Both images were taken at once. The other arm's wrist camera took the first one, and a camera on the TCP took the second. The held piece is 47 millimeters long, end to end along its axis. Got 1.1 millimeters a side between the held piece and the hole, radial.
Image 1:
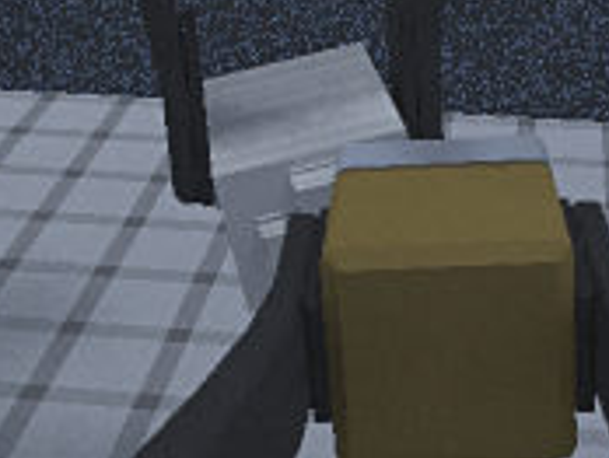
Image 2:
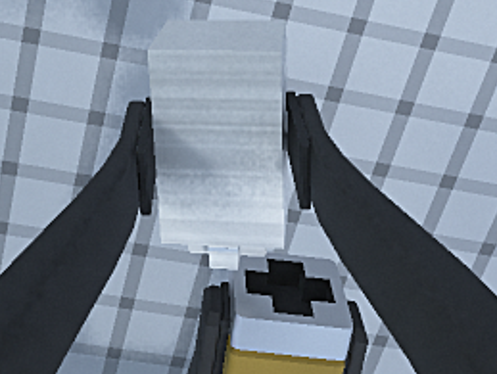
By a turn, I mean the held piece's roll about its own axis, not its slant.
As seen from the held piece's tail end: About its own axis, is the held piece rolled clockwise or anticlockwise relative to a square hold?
Clockwise
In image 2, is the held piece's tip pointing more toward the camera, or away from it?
Away
